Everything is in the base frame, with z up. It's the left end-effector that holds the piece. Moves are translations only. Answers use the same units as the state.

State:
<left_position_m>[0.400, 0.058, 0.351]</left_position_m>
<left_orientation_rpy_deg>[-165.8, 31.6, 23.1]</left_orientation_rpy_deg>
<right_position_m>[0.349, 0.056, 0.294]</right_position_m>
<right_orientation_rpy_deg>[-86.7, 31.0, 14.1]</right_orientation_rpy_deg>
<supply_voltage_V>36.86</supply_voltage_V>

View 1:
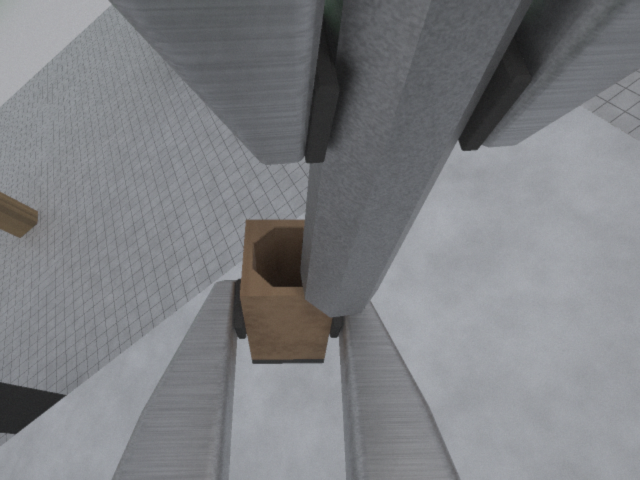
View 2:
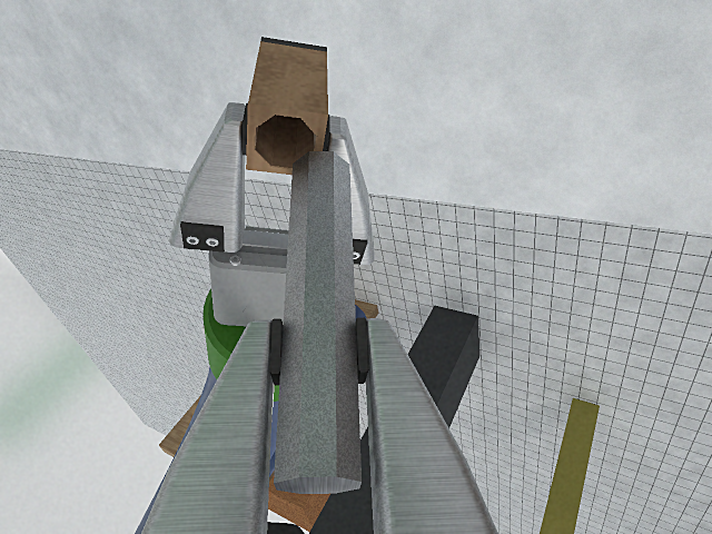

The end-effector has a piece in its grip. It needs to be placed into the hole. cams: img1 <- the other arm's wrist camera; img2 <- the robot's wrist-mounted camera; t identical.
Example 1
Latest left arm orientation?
[-165.8, 31.6, 23.1]

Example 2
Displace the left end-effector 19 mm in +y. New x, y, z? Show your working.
Now at [0.400, 0.058, 0.351]
Move by [0.000, 0.019, 0.000]
x: 0.400 + 0.000 = 0.400
y: 0.058 + 0.019 = 0.077
z: 0.351 + 0.000 = 0.351
So: [0.400, 0.077, 0.351]
